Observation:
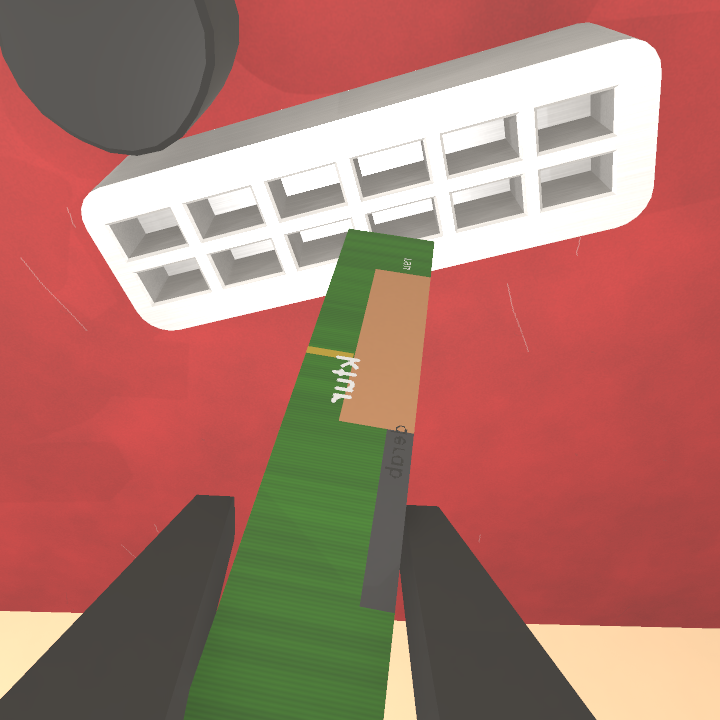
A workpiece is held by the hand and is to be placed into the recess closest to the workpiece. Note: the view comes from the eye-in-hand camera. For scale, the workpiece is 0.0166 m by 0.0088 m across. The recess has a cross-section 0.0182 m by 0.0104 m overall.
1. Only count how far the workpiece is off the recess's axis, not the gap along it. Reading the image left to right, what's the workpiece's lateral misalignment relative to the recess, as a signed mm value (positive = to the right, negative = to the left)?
-3.2 mm

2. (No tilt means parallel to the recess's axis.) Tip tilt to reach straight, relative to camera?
3° away from the camera.

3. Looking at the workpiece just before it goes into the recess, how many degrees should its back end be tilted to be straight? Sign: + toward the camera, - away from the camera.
+3°

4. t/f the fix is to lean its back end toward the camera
true

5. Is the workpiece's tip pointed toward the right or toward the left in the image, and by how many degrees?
Toward the right, 10°

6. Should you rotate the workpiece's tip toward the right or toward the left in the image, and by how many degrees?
Toward the left, 10°

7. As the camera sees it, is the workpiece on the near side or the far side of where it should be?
the far side

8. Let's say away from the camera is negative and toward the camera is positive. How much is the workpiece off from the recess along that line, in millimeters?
-1.4 mm

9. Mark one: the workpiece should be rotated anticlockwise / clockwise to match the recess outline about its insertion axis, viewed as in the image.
anticlockwise

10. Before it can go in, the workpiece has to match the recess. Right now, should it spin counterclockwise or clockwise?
counterclockwise

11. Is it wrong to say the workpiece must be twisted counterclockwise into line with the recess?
No
